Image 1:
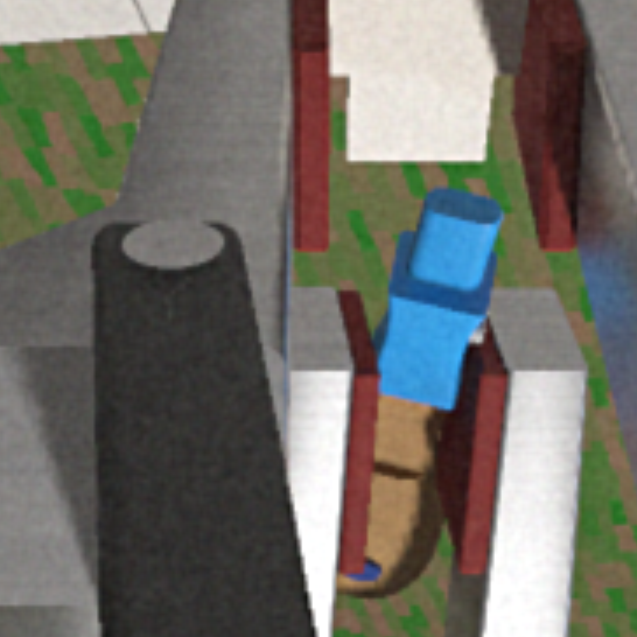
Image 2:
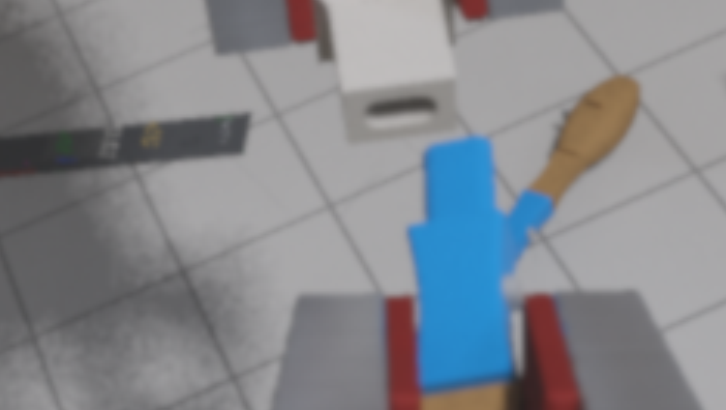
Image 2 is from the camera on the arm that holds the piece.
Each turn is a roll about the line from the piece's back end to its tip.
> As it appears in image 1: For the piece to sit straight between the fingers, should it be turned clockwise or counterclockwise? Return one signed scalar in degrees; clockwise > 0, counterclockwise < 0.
-15

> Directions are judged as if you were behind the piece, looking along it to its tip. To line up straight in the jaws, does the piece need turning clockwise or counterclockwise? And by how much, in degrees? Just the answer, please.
Clockwise, 15°

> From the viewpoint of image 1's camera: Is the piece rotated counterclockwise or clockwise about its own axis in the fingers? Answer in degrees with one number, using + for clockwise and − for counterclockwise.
15

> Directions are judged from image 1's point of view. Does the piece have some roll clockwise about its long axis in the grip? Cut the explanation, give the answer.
Yes
